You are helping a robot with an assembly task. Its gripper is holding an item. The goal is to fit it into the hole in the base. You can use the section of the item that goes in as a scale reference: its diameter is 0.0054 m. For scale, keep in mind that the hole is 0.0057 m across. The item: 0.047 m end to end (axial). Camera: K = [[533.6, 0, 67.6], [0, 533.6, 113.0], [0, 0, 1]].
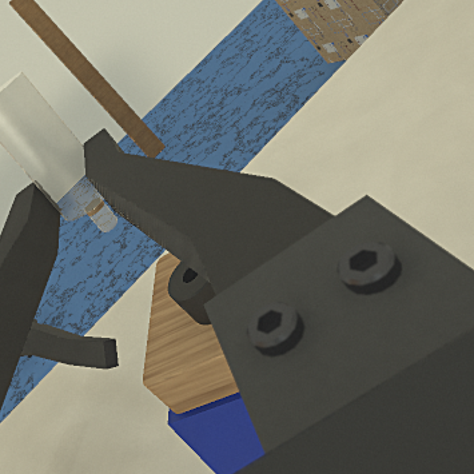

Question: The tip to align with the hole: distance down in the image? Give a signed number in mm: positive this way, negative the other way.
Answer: -5.7
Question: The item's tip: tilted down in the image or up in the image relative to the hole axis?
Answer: down
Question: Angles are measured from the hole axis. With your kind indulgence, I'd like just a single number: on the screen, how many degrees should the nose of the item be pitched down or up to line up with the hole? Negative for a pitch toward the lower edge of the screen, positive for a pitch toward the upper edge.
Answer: +6°
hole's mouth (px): x=190, y=273
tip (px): x=110, y=226
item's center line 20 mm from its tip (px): x=63, y=170
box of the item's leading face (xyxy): [103, 219, 117, 232]
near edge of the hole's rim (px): x=195, y=277
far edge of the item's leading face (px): x=108, y=223
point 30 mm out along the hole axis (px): x=115, y=200
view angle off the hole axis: 59 degrees
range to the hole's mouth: 15.4 cm
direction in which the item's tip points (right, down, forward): [0.62, 0.76, 0.17]
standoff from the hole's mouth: 24.8 mm
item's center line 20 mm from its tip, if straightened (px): x=58, y=175
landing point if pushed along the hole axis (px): x=172, y=284
